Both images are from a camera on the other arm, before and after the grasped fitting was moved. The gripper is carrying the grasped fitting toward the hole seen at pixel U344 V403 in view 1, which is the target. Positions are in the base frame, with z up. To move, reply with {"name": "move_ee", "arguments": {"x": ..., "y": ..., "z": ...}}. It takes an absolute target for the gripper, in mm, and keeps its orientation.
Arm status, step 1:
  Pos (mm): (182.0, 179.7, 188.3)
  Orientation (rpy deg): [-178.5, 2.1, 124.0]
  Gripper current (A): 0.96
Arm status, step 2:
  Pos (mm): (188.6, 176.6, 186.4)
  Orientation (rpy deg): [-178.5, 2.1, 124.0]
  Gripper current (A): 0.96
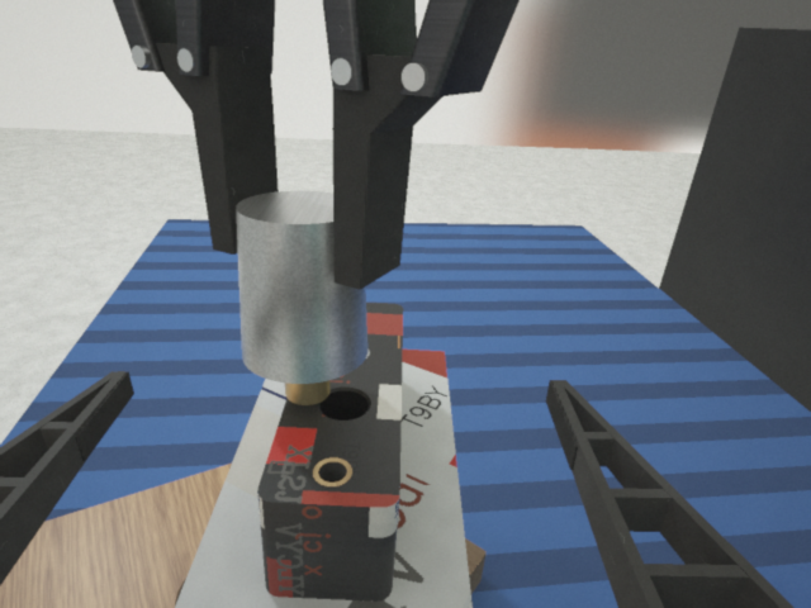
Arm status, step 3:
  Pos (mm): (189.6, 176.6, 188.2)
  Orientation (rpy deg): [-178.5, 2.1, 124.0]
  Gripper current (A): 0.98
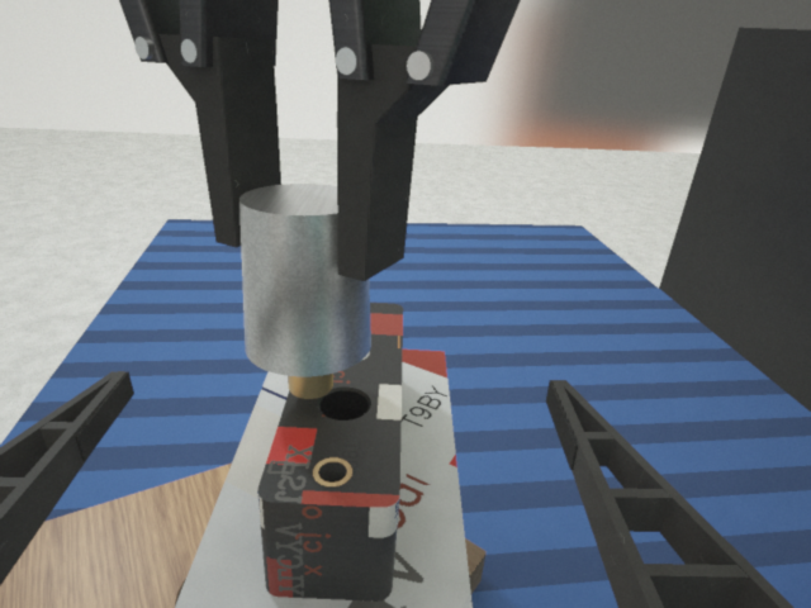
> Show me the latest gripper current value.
0.98 A
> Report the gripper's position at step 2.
(188.6, 176.6, 186.4)
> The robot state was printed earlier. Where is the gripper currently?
(189.6, 176.6, 188.2)
